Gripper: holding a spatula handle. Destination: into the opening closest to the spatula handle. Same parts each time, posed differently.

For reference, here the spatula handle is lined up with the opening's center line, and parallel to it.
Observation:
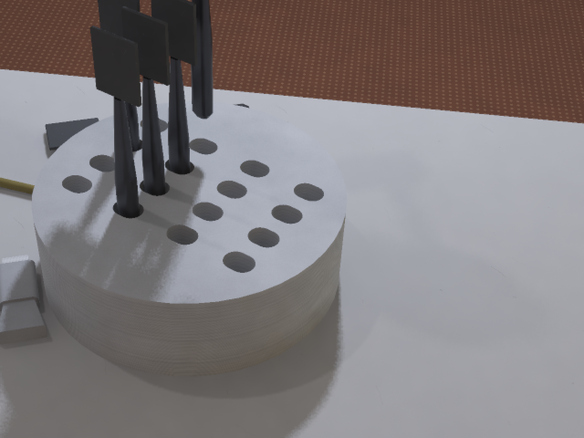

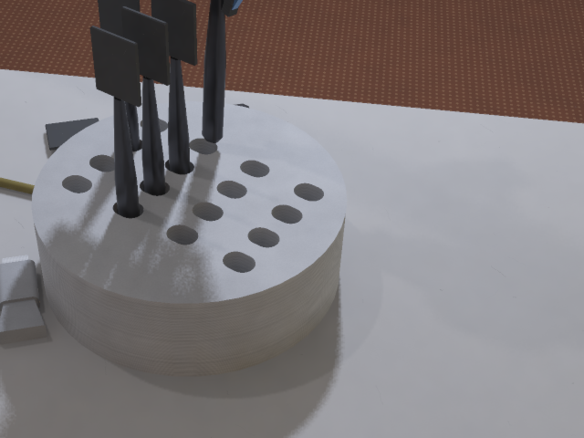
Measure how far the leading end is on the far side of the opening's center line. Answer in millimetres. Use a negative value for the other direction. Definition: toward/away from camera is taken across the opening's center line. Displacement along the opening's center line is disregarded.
0.1
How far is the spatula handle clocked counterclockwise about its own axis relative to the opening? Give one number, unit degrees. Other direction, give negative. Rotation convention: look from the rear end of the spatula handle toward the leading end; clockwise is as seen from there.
7.8
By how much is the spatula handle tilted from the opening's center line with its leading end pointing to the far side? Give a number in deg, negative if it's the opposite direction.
-5.1
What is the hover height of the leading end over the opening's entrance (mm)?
4.7

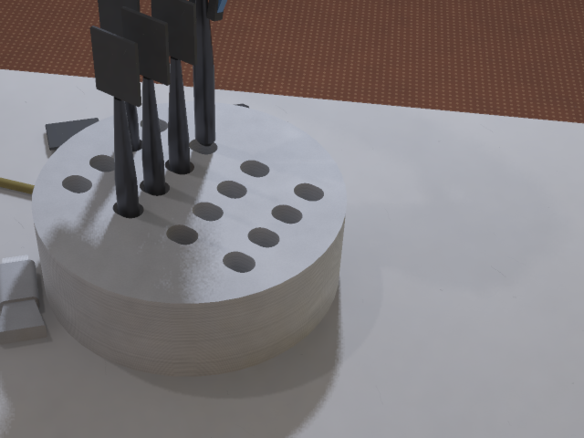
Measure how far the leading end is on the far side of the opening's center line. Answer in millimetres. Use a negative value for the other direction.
1.3
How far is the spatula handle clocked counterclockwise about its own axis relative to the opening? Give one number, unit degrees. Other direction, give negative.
0.0
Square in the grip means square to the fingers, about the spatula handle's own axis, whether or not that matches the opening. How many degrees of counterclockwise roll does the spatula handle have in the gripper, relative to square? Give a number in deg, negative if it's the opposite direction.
8.5
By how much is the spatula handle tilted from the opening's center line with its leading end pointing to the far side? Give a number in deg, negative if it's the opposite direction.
0.1
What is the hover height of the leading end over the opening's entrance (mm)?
1.5

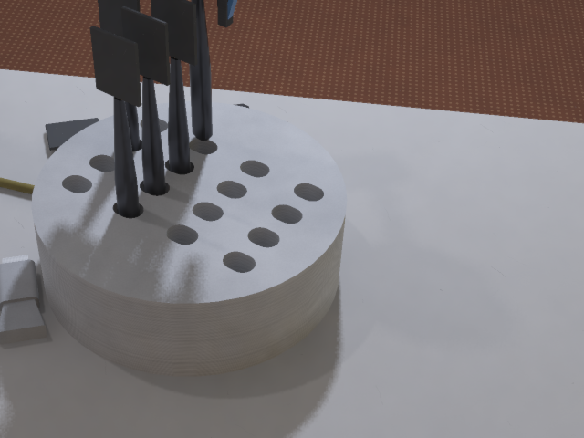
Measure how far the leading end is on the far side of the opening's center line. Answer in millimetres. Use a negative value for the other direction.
9.0
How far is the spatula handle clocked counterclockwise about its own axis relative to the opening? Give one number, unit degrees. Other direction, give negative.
1.2
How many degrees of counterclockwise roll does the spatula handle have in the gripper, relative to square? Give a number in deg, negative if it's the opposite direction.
1.2
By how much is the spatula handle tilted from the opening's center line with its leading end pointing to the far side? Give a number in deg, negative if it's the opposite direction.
2.9
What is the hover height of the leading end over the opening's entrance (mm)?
0.3

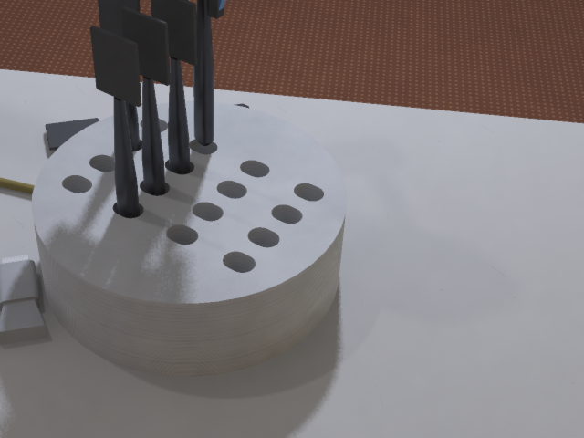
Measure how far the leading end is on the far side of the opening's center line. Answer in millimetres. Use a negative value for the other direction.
0.7
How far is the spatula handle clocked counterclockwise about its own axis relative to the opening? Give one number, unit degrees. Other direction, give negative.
-12.5
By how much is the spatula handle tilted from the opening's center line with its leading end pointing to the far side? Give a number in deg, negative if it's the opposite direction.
-1.5
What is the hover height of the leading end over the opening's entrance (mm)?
2.4

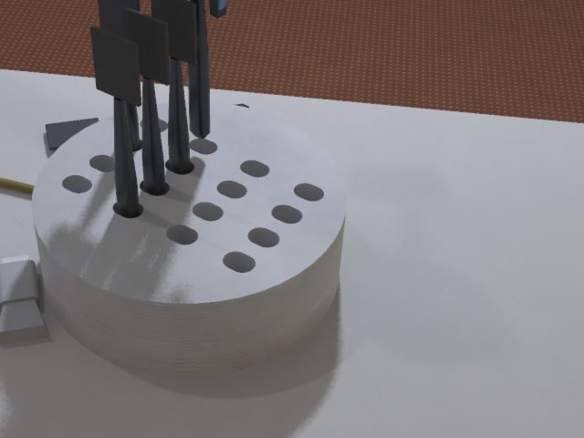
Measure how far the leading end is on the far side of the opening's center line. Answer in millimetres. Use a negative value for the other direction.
-3.3
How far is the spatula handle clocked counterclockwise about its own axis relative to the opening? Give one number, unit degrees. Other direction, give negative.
-1.1
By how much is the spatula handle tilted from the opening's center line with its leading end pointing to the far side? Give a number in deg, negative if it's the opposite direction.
0.0
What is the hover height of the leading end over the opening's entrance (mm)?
11.3

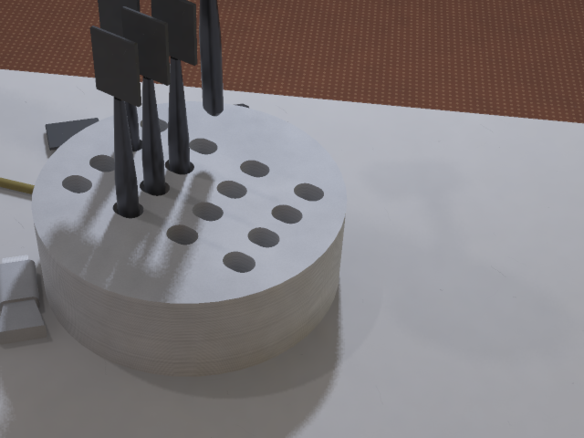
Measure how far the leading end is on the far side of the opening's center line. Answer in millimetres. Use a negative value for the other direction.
-1.7
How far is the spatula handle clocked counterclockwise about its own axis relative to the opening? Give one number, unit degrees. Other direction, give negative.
-3.8
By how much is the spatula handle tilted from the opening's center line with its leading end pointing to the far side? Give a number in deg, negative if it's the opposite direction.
2.3
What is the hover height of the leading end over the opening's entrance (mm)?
27.7

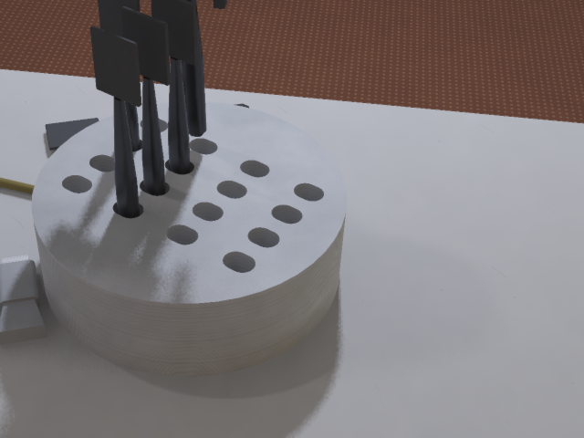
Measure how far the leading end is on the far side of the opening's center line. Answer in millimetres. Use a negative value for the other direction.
1.6
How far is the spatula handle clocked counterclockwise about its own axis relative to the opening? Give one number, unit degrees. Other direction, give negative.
22.1
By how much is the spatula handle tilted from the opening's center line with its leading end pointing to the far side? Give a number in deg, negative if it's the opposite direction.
-0.2
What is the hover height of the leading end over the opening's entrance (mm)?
8.7
